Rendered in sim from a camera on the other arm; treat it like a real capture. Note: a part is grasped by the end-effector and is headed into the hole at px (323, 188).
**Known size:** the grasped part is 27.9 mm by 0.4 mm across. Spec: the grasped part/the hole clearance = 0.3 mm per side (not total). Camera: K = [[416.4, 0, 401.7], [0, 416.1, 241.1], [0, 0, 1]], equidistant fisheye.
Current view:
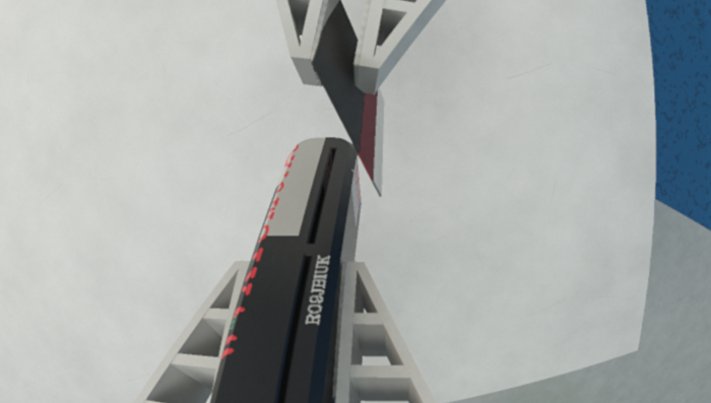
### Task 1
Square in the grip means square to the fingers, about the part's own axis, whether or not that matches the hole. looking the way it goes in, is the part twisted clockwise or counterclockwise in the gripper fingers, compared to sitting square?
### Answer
counterclockwise
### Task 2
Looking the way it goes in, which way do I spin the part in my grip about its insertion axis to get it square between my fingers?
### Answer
Clockwise
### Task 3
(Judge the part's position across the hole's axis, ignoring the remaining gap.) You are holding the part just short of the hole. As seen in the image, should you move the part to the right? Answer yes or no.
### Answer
No
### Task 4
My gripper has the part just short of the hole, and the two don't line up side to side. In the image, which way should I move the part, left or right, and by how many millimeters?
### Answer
Left, 11.7 mm
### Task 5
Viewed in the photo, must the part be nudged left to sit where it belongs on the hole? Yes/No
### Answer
Yes
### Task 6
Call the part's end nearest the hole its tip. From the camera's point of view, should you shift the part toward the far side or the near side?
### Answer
The near side
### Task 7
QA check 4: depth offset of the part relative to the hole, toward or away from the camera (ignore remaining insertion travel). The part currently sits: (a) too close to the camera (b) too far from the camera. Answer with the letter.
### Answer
b
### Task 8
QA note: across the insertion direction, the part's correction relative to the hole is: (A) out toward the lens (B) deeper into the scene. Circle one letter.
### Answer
A
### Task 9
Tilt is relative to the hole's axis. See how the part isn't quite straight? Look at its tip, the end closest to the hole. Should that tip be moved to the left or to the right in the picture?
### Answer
Left
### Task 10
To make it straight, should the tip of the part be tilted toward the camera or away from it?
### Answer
The tip should be tilted 6° toward the camera.
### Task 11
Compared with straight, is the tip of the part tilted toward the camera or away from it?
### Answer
The tip is tilted 6° away from the camera.
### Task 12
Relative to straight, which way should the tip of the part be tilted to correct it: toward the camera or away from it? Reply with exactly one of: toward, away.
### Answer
toward
